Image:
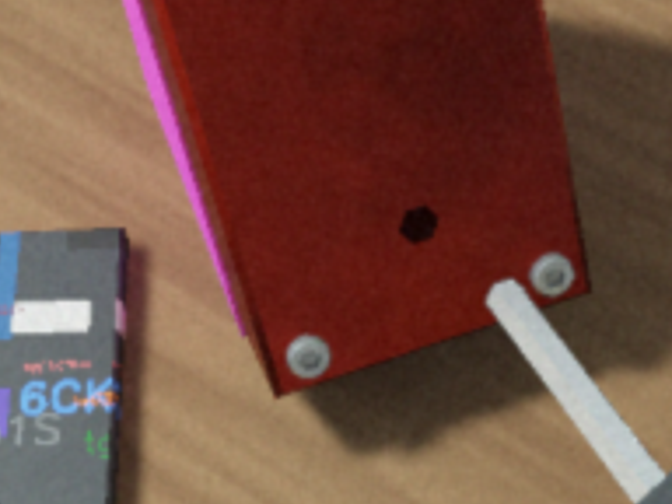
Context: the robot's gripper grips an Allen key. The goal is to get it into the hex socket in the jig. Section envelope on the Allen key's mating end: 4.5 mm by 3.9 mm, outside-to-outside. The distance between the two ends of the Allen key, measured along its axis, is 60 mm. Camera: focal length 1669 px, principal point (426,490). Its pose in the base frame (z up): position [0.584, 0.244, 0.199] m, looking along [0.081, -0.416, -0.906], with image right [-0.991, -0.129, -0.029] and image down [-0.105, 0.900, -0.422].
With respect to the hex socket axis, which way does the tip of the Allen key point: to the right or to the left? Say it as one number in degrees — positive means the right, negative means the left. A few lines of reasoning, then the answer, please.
Tip at (503,294)
30 mm back along its center line: (624,455)
If it were straight, that would be at (602,422)
The difference has a component of 26.9 px to the right
At about 9.53 px/mm, that's 26.9 / 9.53 = 2.8 mm
Its rear end leans asin(2.8 / 30) = 5° that way, so its tip points to the left
Answer: -5

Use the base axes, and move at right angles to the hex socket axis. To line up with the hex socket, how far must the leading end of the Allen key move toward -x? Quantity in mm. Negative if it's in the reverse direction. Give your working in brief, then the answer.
Move to the right ≈ -3.2 mm, along [-0.91, -0.36, -0.18]
Move toward the bottom of the picture ≈ 0.6 mm, along [-0.05, 0.54, -0.84]
x: -3.2 × -0.91 + 0.6 × -0.05 = 2.9 mm
Answer: -2.9

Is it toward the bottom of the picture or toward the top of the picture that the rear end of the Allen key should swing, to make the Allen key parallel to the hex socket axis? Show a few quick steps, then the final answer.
Tip at (503,294)
30 mm back along its center line: (624,455)
If it were straight, that would be at (602,422)
The difference has a component of 39.1 px toward the bottom of the picture
At about 8.73 px/mm, that's 39.1 / 8.73 = 4.5 mm
Its rear end leans asin(4.5 / 30) = 9° that way, so its tip points toward the top of the picture
Answer: up

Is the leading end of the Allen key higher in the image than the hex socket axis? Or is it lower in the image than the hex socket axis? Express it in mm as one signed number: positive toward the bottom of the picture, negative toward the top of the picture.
-0.6

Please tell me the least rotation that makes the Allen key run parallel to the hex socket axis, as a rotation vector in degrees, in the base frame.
[8, 6, -3]

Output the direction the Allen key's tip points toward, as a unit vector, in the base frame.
[0.49, -0.80, -0.36]

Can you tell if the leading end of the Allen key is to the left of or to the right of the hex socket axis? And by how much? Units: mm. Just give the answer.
right, 3.2 mm

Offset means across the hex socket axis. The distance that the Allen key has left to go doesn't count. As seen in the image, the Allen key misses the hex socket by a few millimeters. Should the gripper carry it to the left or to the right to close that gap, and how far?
To the left, 3.2 mm
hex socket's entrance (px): (419,224)
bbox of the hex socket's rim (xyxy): [399, 205, 438, 243]
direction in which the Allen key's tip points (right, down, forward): [-0.37, -0.62, 0.70]
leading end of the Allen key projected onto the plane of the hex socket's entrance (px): (443,217)
